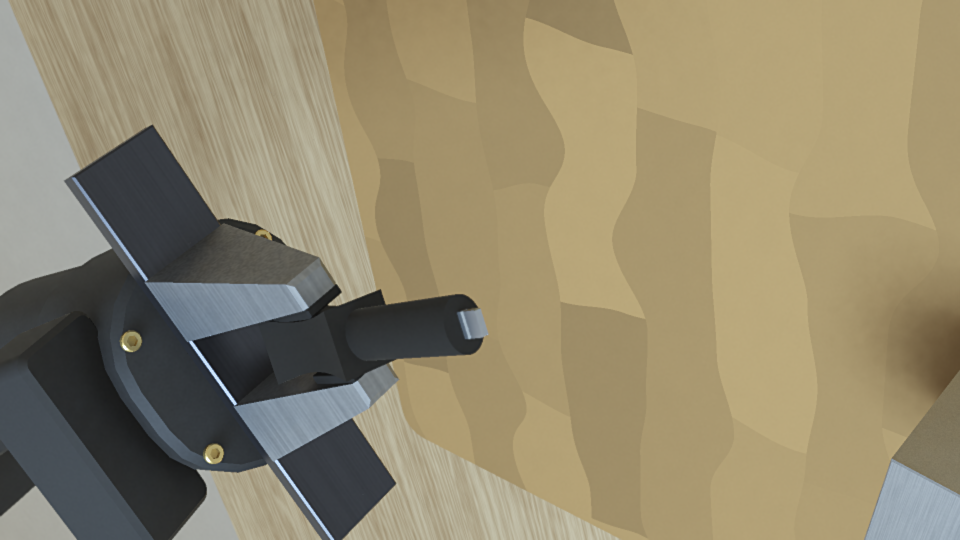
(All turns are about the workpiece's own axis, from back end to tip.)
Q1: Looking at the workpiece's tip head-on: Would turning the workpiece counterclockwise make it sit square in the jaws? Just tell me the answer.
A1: yes
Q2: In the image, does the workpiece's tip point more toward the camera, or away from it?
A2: toward
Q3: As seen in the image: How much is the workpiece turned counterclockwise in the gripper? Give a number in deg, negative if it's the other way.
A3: -17
